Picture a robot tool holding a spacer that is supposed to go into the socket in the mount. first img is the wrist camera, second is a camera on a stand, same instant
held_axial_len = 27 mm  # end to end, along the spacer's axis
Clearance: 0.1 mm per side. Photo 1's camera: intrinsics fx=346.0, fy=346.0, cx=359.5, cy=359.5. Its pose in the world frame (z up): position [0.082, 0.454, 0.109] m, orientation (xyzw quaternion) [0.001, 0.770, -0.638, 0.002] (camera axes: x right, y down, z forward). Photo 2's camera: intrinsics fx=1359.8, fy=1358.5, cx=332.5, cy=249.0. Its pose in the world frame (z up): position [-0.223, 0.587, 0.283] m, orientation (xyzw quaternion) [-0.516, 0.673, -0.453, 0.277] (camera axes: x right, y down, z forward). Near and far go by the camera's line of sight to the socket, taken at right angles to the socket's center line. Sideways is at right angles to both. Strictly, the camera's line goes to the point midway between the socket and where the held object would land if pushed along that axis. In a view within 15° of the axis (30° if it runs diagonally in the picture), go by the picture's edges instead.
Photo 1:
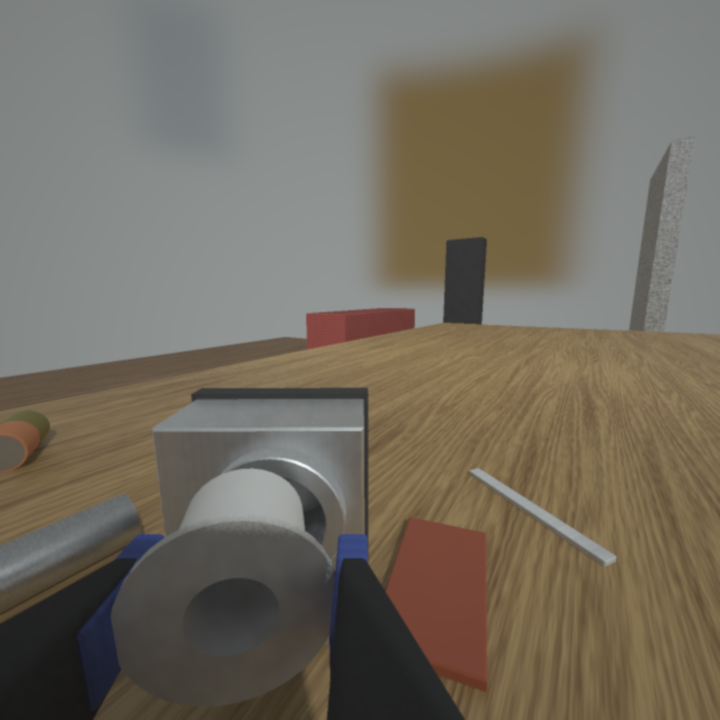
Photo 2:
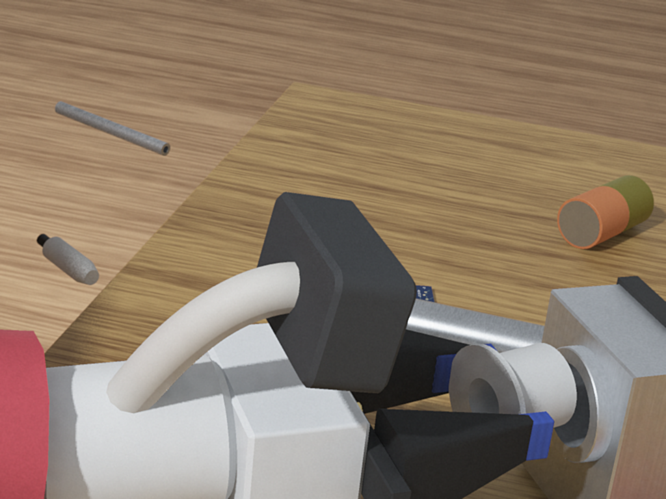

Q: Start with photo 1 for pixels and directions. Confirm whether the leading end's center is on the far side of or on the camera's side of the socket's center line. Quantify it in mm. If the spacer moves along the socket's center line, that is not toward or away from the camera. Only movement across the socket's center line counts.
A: camera's side, 2.7 mm

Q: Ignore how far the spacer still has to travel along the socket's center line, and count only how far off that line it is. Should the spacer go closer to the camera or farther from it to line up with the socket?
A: Farther

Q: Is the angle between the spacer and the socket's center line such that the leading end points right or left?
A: left

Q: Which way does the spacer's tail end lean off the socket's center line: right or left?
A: right

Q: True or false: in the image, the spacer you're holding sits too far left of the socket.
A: True

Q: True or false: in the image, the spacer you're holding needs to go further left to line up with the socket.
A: False
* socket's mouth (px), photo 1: (273, 524)
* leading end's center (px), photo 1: (246, 520)
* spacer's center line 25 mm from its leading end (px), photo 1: (233, 609)
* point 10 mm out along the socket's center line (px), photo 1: (263, 551)
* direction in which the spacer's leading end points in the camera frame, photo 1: [-0.22, -0.19, 0.95]
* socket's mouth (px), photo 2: (568, 404)
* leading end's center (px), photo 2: (548, 384)
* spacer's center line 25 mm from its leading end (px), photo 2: (487, 401)
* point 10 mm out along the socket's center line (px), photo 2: (541, 407)
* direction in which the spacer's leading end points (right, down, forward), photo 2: [0.85, -0.17, 0.50]
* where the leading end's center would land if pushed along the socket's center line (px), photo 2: (563, 382)
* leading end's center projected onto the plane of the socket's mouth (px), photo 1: (253, 506)
